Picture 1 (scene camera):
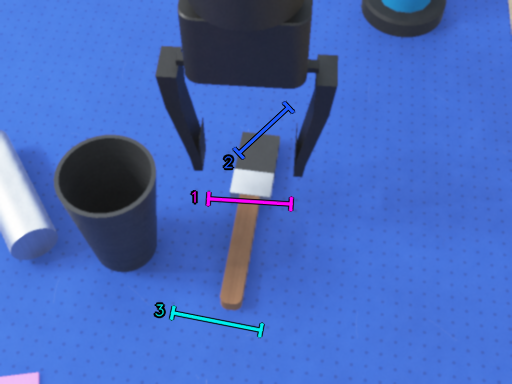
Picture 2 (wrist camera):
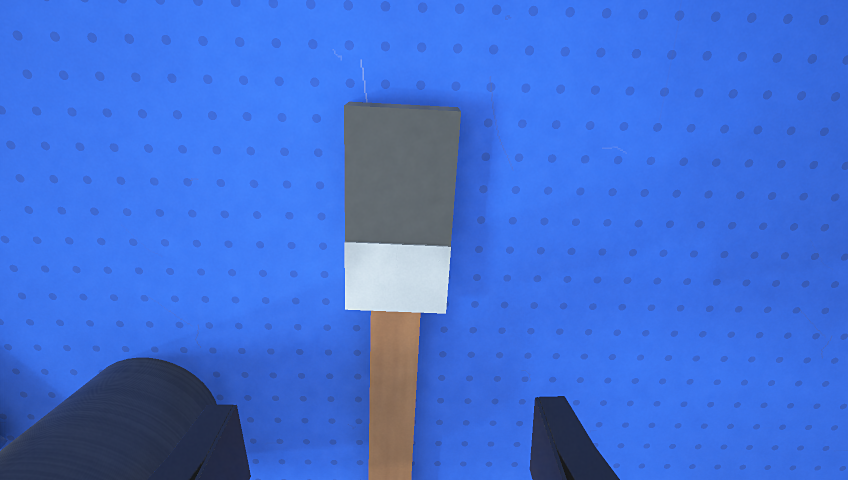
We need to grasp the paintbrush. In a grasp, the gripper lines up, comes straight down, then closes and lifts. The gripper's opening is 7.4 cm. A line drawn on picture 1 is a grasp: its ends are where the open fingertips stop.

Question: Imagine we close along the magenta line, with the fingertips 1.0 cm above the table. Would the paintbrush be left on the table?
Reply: No.

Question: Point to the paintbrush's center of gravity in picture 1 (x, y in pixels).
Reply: [249, 202]
